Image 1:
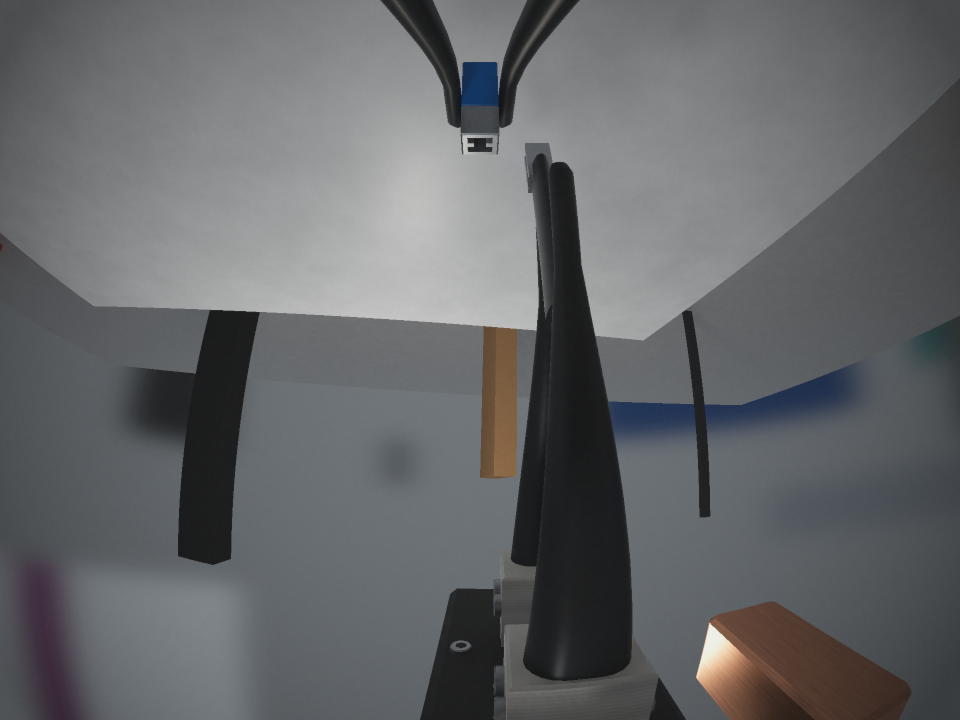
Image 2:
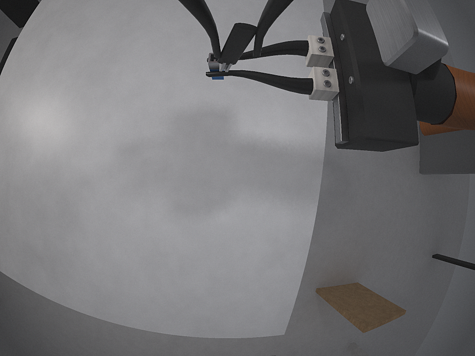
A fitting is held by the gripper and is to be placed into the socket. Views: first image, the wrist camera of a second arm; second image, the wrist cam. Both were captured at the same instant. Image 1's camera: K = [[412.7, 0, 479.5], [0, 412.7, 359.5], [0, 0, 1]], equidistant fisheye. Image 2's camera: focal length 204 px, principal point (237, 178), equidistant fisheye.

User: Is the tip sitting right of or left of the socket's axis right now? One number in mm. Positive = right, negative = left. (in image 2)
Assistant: 4.1
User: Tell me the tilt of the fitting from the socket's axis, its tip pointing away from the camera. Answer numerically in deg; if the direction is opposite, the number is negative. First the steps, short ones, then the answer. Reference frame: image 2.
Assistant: Tip at (223, 68)
30 mm back along its center line: (238, 40)
If it were straight, that would be at (219, 39)
The difference has a component of 2.7 px towards the camera
At about 1.55 px/mm, that's 2.7 / 1.55 = 1.7 mm
Its tail end leans asin(1.7 / 30) = 3° that way, so its tip points away from the camera
Answer: 3
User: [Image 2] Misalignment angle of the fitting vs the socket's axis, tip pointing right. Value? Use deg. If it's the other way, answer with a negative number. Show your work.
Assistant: Tip at (223, 68)
30 mm back along its center line: (238, 40)
If it were straight, that would be at (219, 39)
The difference has a component of 18.6 px right
At about 2.1 px/mm, that's 18.6 / 2.1 = 8.9 mm
Its tail end leans asin(8.9 / 30) = 17° that way, so its tip points left
Answer: -17
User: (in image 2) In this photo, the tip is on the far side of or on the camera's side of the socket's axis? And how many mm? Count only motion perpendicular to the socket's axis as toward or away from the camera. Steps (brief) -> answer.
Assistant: Image 2: tip at (223, 68), socket at (214, 57)
Image 1: tip at (536, 151), socket at (480, 145)
Let g be the gap along the axis, d the offset away from image 2's camera, and s the offset to the right in image 2
s ≈ 4.1 mm
In image 2 it looks -7.7 mm out along the axis: 0.55 g + 0.84 d - 0.02 s = -7.7
In image 1 it looks 1.2 mm out along the axis: 0.81 g + 0.11 d - 0.58 s = 1.2
Solving: g = 6.2 mm, d = -13.1 mm
Answer: 13.1 mm to the camera's side
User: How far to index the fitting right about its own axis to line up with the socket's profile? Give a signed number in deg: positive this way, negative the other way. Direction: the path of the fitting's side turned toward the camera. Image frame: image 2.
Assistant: -3
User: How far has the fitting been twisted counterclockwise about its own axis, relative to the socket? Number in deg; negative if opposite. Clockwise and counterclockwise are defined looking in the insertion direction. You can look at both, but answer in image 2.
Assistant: 3
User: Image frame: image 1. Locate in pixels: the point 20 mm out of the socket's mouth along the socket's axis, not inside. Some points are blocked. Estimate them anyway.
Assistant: (480, 218)
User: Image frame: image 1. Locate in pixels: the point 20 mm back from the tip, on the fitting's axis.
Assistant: (545, 215)
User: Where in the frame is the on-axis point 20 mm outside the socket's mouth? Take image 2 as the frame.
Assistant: (211, 40)
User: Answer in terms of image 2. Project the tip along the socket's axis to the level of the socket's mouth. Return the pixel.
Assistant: (224, 72)
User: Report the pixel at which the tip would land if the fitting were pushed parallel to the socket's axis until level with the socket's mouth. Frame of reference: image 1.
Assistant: (534, 129)
